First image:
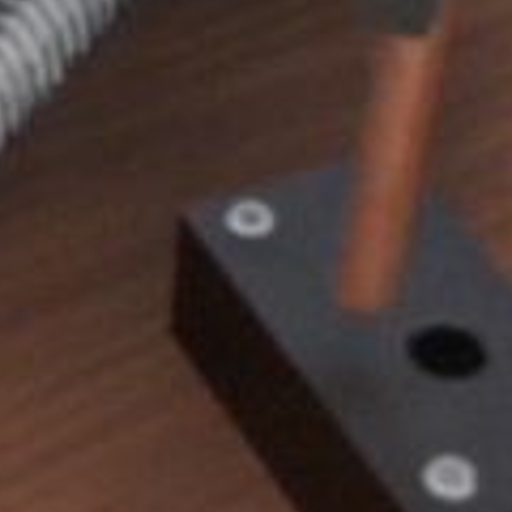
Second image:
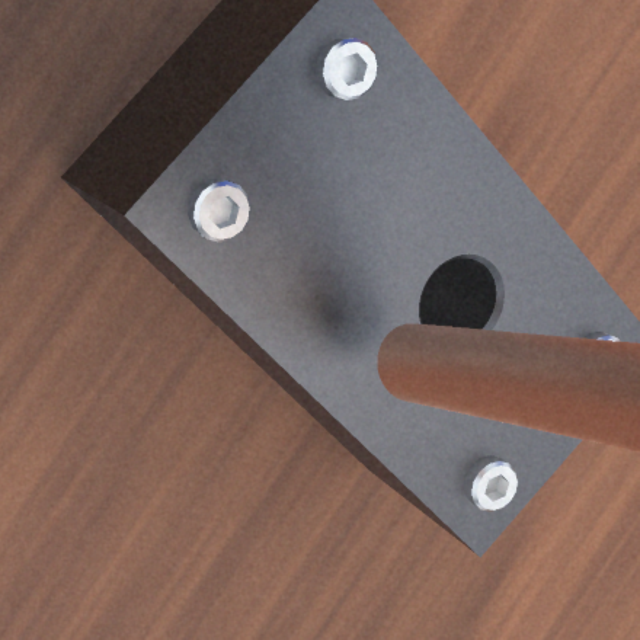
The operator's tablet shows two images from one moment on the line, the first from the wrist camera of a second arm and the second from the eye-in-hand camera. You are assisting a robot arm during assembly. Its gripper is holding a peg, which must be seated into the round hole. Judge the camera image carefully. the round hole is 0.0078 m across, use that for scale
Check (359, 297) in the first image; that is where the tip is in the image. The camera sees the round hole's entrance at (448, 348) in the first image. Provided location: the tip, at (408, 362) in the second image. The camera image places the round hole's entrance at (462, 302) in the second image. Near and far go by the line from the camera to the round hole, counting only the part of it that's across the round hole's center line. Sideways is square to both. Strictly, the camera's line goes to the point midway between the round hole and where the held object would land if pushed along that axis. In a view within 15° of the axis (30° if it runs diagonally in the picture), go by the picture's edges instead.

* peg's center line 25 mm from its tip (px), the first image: (406, 64)
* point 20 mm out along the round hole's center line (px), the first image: (480, 200)
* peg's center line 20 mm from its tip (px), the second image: (603, 391)
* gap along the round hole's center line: 0.006 m
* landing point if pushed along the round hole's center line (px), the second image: (366, 338)
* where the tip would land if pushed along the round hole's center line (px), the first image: (352, 340)
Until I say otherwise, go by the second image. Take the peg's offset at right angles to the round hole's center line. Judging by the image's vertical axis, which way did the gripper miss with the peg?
Down
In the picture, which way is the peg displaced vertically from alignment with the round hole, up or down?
Down
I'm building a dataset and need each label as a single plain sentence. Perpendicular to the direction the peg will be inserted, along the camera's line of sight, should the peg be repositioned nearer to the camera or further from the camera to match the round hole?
It should be repositioned further from the camera.
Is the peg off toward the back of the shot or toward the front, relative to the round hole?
Toward the front
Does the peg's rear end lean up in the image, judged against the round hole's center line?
yes
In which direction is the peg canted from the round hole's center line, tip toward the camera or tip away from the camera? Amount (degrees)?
away, 7°
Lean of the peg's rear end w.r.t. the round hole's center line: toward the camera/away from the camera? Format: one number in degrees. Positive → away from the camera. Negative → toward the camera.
-7
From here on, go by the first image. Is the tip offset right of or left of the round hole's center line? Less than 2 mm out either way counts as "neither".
left
